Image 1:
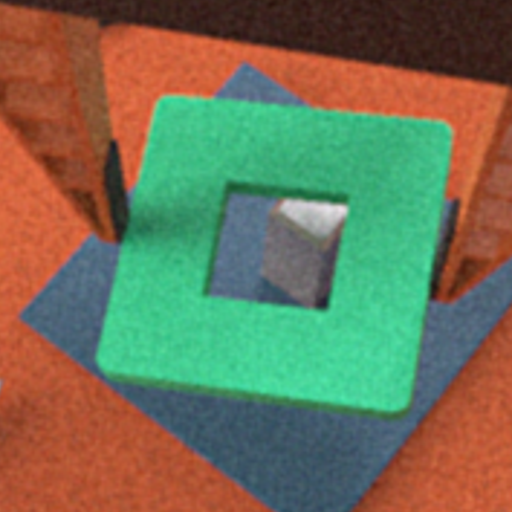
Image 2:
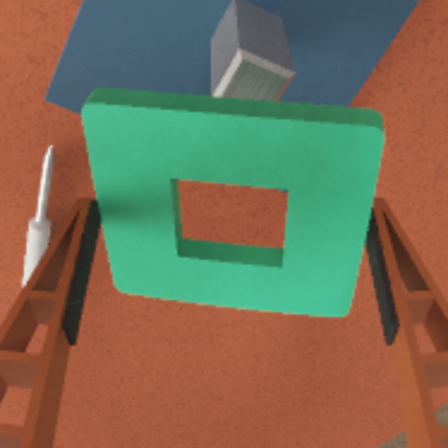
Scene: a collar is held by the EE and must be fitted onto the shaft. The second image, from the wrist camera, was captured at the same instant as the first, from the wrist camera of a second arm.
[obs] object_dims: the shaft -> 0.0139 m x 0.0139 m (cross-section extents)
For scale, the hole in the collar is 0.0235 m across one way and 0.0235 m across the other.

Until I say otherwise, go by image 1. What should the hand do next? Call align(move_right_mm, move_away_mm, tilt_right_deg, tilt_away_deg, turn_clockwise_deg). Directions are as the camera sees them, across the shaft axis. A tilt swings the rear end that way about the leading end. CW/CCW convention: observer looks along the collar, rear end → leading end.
align(5.5, 19.8, 10, 2, 27)
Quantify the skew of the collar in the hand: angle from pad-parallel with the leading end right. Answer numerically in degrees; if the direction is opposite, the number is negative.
8
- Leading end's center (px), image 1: (279, 257)
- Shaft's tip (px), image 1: (317, 204)
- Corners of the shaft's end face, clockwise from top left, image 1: (311, 169), (356, 200), (323, 240), (278, 209)
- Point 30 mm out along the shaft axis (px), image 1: (330, 134)
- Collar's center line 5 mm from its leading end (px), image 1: (276, 246)
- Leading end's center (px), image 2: (233, 206)
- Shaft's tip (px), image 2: (253, 88)
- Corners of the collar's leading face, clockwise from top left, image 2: (89, 85), (384, 108), (348, 299), (122, 274)
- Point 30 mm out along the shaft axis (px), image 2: (263, 172)
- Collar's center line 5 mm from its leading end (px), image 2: (229, 223)
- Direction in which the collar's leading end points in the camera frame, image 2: [0.15, -0.54, 0.83]
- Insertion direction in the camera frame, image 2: [-0.03, -0.51, 0.86]
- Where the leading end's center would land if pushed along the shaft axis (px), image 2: (231, 161)
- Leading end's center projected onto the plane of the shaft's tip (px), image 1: (274, 290)
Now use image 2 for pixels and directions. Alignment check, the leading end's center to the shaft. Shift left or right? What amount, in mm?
6 mm right
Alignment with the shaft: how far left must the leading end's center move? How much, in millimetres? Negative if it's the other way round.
-6
